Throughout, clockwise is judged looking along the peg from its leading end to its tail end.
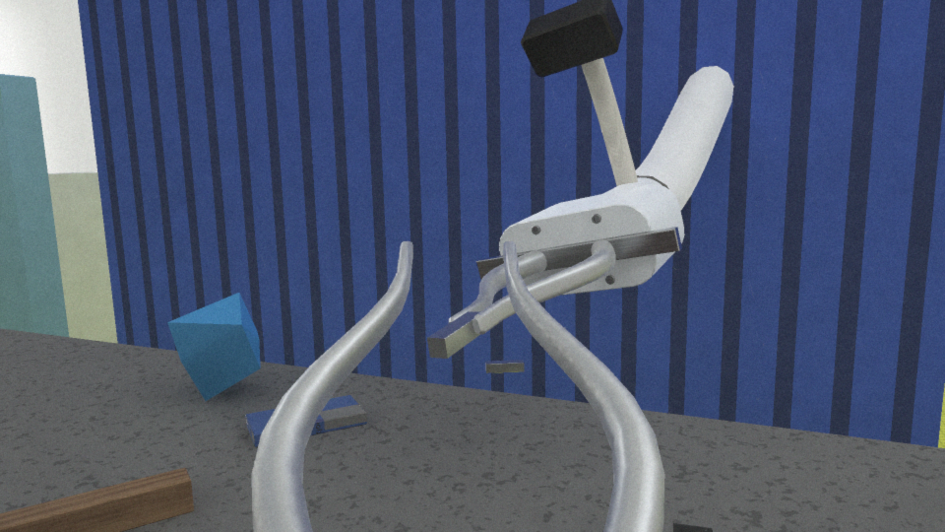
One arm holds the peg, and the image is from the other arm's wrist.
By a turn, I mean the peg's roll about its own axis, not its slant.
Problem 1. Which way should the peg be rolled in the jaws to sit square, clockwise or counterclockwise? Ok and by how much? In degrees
Counterclockwise, 7.5°
